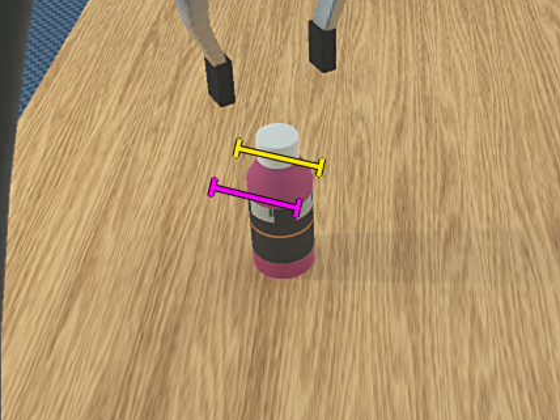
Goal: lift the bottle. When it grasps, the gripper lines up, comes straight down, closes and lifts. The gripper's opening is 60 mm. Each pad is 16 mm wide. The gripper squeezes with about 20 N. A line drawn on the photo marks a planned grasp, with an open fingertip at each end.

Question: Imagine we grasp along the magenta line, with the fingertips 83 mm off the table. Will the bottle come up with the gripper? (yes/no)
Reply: no
